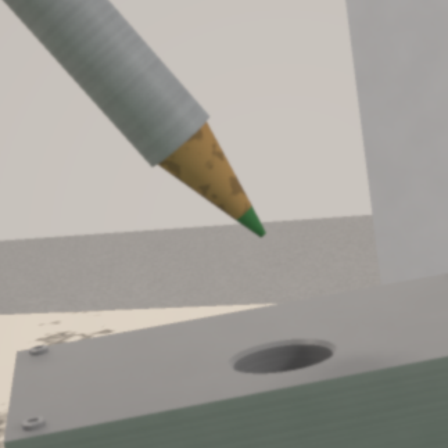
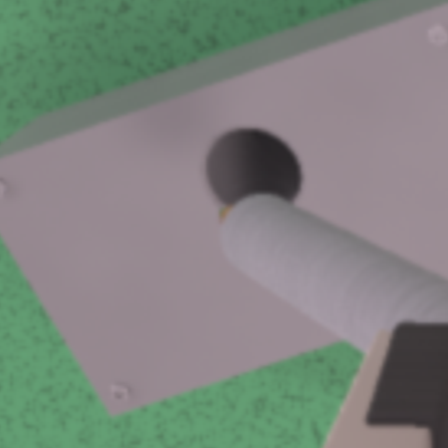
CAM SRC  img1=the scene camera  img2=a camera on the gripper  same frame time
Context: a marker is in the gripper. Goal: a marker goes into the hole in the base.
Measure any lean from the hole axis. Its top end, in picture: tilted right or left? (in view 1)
left
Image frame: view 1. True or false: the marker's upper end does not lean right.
true
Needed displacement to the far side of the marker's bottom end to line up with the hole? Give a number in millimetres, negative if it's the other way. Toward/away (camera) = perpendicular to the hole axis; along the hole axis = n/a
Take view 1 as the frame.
0.8
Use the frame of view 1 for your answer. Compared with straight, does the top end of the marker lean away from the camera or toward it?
toward
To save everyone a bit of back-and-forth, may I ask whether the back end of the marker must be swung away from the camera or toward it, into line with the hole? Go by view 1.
Away
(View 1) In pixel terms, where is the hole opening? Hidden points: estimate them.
(282, 355)
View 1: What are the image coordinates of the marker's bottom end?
(263, 235)
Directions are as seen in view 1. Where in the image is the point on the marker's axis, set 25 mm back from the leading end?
(182, 143)
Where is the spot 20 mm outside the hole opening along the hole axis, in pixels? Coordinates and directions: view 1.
(269, 263)
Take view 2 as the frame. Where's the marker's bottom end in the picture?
(222, 212)
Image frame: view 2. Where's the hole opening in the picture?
(253, 174)
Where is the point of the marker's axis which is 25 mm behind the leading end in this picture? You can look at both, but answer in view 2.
(261, 234)
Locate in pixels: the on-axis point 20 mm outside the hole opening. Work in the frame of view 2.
(230, 205)
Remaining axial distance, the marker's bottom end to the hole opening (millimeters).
26.1 mm
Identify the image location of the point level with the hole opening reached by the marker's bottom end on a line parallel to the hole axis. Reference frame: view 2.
(253, 170)
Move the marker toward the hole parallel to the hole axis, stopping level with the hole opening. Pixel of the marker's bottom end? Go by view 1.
(281, 356)
